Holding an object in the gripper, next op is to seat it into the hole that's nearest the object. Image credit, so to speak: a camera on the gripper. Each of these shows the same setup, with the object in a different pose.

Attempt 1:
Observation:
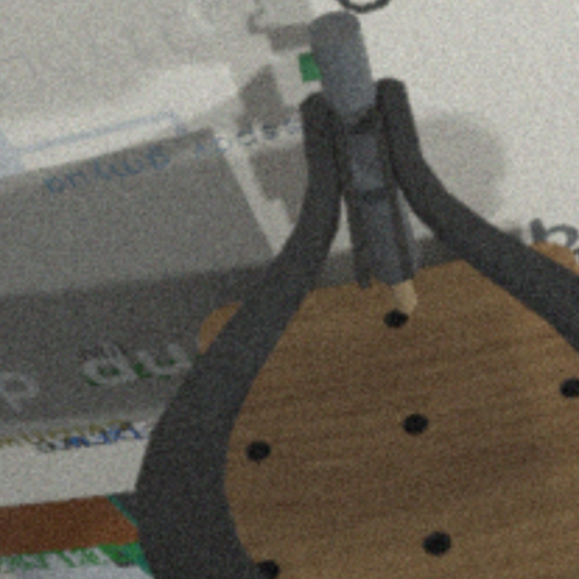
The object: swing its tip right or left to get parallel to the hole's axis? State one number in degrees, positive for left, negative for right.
1
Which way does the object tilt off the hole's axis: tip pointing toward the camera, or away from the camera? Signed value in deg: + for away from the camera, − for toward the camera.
1
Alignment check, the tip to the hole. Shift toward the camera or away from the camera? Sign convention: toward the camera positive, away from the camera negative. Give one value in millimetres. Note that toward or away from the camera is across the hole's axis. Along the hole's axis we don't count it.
-2.3
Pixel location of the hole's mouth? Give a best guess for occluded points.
(395, 318)
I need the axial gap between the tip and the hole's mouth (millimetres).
5.1 mm

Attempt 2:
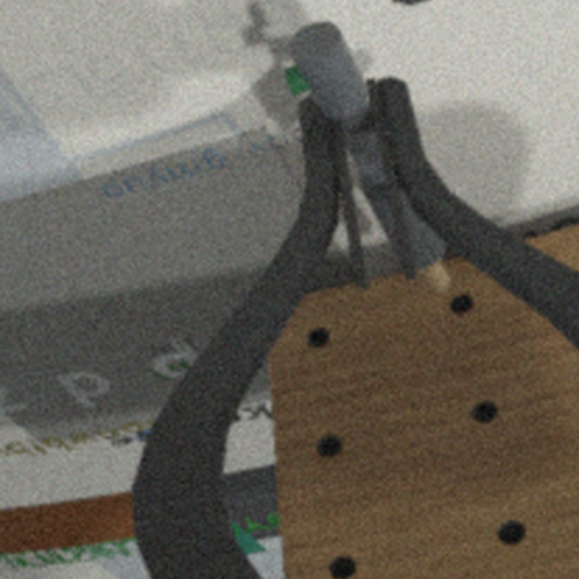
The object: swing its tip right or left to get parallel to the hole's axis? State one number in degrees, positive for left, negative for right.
5
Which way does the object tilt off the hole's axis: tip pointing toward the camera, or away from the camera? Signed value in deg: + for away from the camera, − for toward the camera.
2
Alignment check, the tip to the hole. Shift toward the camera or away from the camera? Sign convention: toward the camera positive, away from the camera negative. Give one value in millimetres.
1.9
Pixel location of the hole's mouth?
(461, 304)
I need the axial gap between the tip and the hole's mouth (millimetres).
4.8 mm

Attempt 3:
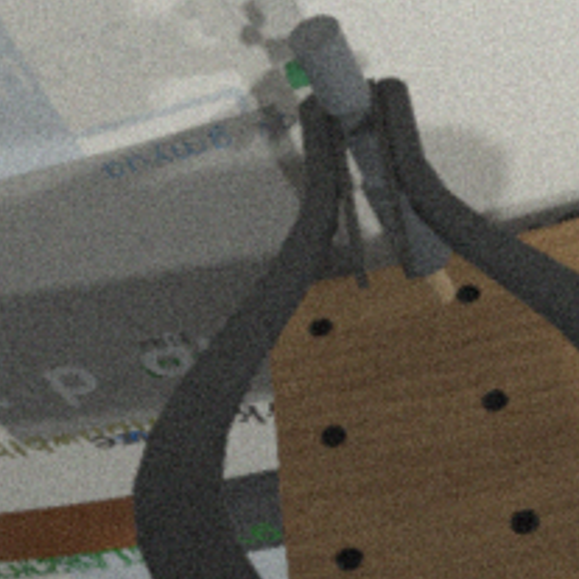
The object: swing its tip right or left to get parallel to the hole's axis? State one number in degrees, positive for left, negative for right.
7
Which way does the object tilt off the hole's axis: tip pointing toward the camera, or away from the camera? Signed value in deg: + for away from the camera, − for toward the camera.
1
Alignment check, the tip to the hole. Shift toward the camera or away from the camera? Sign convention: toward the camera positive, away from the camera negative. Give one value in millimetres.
-0.5
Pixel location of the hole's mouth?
(468, 294)
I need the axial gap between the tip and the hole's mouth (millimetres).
0.8 mm

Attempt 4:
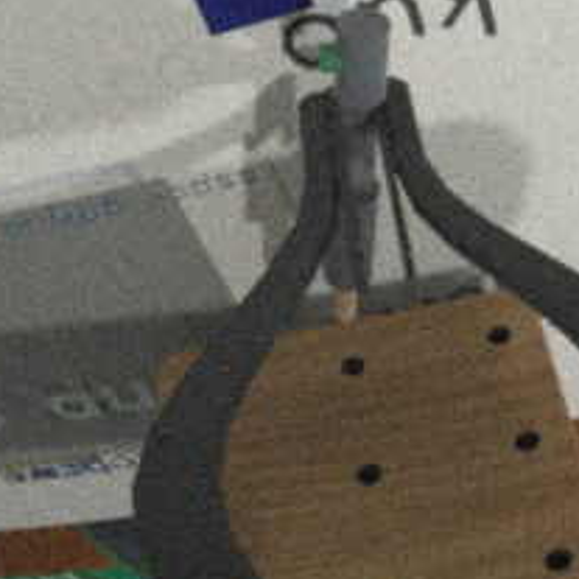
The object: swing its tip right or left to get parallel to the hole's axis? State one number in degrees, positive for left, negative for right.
-12
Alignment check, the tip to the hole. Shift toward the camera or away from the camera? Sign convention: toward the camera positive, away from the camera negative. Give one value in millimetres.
3.2
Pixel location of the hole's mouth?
(353, 365)
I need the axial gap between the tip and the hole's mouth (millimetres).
10.6 mm

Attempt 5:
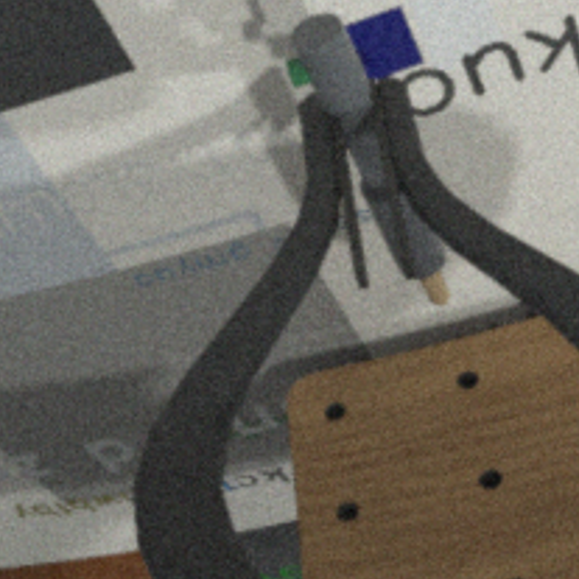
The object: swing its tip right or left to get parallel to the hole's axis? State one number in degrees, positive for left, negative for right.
4
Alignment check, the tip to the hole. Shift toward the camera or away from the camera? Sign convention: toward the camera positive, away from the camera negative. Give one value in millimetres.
-1.1
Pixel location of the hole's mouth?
(467, 380)
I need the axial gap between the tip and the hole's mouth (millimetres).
29.7 mm
